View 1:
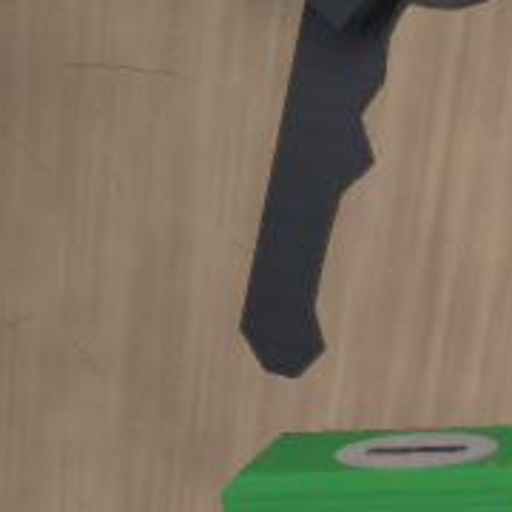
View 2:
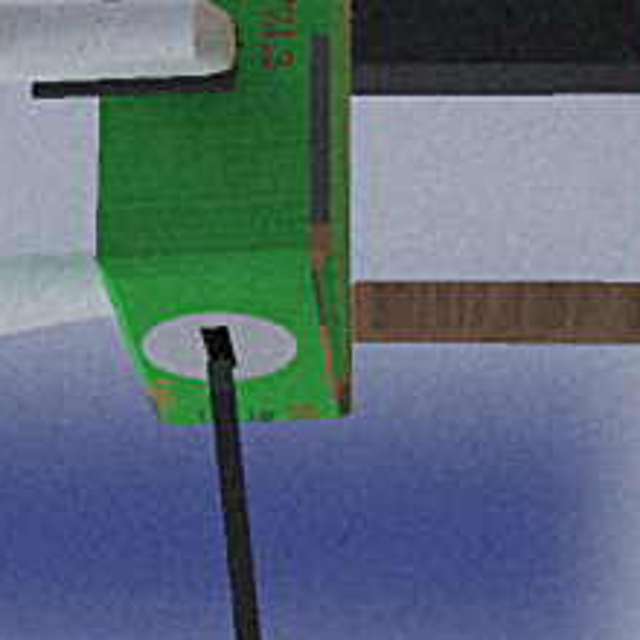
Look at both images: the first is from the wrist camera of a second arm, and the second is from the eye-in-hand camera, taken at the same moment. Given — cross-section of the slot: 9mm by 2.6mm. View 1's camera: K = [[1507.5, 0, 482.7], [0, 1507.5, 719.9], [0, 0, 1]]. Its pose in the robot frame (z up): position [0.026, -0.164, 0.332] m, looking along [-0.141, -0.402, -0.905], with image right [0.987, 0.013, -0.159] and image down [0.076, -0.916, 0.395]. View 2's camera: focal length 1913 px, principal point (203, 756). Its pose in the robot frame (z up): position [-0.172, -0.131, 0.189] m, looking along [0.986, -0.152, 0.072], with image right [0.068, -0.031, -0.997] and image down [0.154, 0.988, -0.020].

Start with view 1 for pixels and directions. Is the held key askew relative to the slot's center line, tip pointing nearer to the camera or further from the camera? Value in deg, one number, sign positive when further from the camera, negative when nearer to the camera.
-1
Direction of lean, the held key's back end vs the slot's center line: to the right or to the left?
right
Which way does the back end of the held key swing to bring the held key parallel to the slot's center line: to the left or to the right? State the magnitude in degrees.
left, 18°
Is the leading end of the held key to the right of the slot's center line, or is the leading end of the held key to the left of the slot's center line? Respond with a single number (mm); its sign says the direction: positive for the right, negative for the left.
-11
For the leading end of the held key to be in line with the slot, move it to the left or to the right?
right
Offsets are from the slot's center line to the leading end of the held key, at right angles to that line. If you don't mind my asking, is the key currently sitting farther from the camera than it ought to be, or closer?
farther
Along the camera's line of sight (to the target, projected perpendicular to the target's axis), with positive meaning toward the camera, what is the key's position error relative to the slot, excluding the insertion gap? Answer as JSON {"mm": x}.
{"mm": -4}
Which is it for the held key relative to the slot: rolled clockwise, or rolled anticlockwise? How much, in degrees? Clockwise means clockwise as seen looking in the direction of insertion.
clockwise, 6°
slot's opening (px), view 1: (416, 450)
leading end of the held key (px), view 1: (281, 374)
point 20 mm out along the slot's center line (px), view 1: (400, 214)
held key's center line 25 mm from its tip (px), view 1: (343, 80)
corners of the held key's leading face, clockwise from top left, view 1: (264, 370), (272, 369), (298, 377), (291, 378)
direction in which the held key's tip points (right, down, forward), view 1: [-0.25, 0.92, 0.31]
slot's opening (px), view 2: (219, 347)
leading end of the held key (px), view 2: (218, 361)
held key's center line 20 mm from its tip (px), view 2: (242, 592)
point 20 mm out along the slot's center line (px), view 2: (216, 550)
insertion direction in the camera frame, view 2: [0.01, -0.97, 0.22]
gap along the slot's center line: 7 mm
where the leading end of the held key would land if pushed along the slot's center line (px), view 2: (219, 288)
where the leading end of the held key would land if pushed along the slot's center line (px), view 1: (289, 451)
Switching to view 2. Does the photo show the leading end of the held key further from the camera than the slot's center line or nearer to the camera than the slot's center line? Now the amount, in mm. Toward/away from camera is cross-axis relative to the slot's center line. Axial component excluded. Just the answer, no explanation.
nearer, 12 mm
